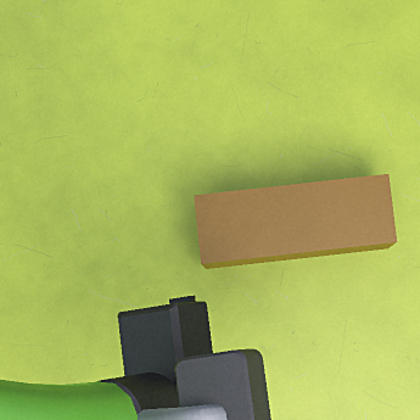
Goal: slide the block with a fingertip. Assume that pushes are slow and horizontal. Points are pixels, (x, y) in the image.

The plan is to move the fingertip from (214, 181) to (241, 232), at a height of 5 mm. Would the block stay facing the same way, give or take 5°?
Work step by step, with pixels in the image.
In the image, it goes mostly down.
The center of mass is at (294, 223).
The push's line passes left of the center of mass.
Pushing down, left of the center of mass, turns it counterclockwise.
Answer: No
